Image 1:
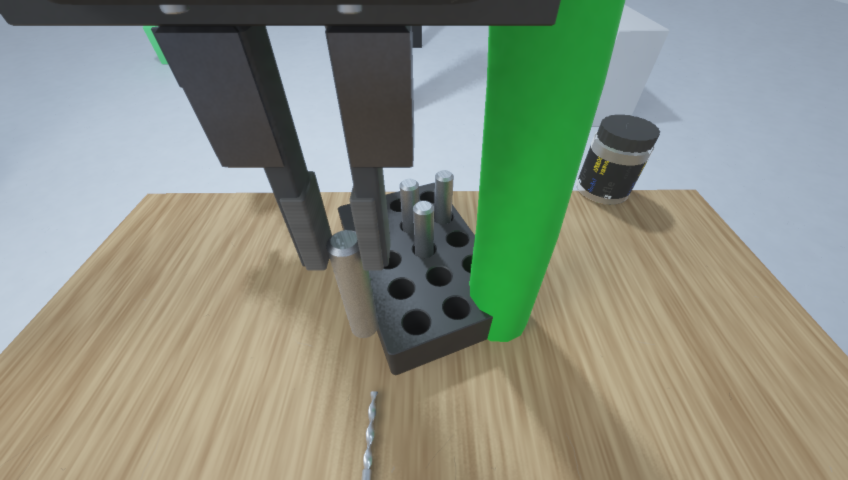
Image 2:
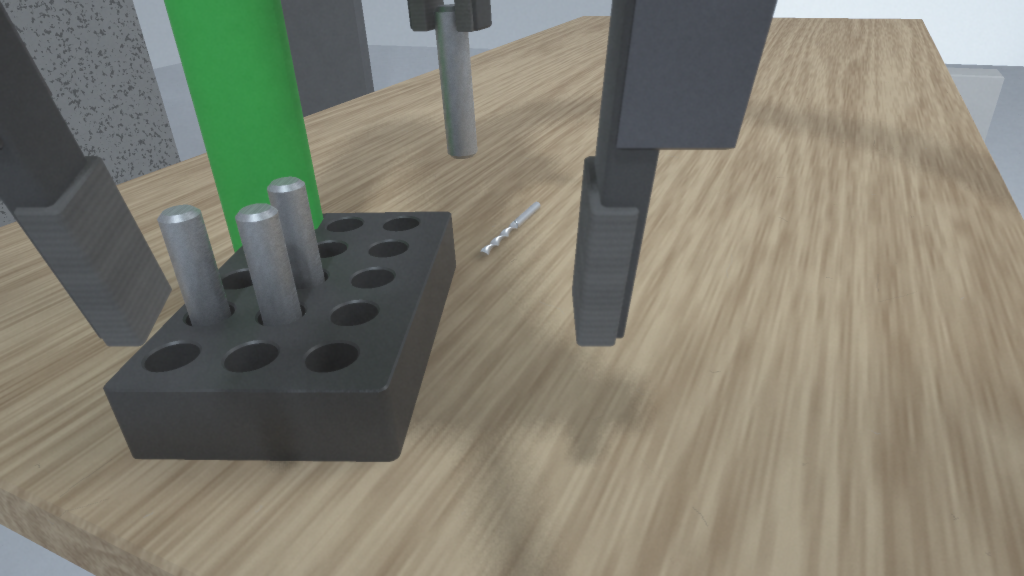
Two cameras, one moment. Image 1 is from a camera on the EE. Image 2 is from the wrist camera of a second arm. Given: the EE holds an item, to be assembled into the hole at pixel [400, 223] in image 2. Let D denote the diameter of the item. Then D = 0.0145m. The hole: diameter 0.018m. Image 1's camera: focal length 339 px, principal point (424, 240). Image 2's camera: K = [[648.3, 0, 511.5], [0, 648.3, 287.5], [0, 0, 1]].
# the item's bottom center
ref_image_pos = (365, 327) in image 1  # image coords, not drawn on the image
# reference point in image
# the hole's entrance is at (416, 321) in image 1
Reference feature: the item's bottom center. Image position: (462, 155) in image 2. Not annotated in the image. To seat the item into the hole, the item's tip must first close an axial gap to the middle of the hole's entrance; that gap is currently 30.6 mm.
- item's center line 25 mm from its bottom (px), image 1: (358, 301)
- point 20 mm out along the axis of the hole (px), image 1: (415, 304)
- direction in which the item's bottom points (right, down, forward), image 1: [0.00, 0.70, 0.72]
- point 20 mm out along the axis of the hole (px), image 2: (395, 185)
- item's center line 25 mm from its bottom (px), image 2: (458, 103)
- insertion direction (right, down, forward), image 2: [0.04, 0.87, 0.48]
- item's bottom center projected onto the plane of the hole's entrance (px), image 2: (467, 214)
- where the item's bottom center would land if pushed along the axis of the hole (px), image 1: (372, 353)
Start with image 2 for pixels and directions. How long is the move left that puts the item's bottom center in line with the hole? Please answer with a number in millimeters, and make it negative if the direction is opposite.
33.8
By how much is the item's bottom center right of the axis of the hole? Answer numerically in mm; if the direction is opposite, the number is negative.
33.8
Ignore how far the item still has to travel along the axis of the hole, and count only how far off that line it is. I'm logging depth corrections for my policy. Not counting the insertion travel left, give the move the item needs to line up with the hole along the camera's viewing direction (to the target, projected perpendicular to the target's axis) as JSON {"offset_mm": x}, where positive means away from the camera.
{"offset_mm": -3.4}
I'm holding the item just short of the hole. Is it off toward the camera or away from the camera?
It's off away from the camera.
